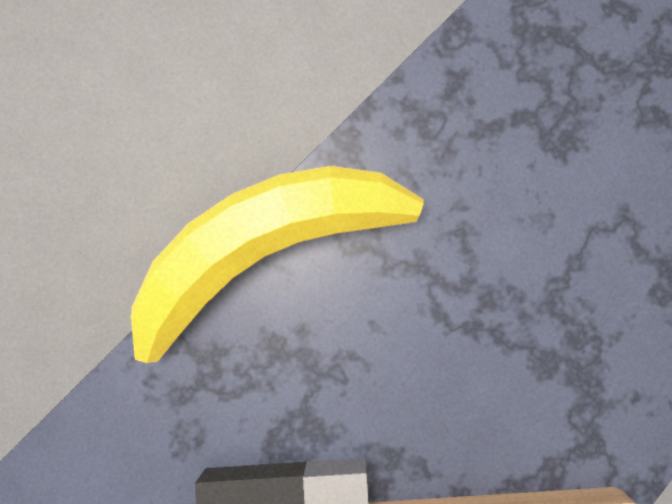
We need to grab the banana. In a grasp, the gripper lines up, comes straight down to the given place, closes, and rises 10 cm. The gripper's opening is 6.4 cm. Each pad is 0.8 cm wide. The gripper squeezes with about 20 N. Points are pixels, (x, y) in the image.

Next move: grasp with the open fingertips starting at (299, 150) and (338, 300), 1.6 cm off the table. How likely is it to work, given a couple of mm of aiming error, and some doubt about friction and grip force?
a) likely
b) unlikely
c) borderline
c
